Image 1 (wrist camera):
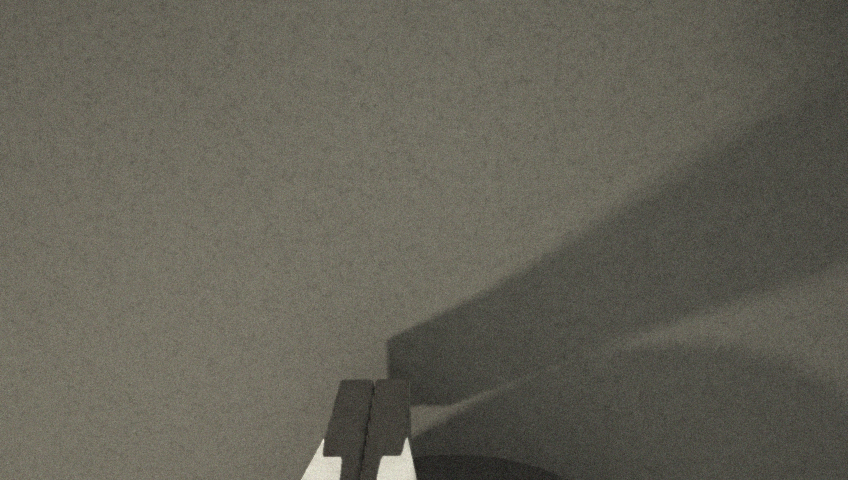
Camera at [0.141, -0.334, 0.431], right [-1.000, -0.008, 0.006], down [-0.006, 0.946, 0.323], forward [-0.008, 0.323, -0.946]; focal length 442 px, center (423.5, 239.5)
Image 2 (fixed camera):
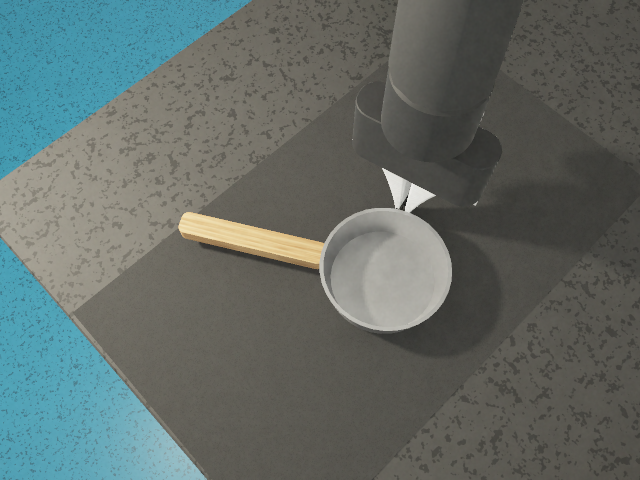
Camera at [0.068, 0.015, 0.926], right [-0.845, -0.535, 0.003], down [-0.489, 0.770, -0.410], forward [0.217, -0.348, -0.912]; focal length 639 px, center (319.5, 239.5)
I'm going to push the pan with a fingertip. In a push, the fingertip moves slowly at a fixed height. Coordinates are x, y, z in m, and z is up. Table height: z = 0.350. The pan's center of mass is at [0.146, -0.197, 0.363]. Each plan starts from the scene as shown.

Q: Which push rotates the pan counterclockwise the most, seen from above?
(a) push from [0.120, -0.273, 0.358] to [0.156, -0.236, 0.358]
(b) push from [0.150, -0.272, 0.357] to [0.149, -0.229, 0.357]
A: (a)

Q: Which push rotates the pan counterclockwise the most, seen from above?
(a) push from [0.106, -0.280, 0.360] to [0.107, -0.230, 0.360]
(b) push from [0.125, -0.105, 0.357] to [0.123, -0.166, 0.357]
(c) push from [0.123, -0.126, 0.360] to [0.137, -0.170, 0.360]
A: (b)

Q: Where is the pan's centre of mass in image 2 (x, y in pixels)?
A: [368, 271]

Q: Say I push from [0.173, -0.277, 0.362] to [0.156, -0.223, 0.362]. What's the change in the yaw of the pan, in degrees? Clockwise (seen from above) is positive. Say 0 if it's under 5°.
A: 0

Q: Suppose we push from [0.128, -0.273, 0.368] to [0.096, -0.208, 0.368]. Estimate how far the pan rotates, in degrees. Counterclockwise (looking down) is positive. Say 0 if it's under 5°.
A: -42

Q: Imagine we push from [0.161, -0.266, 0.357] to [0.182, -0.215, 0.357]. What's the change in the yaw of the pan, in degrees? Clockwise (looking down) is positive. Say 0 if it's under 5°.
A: -27
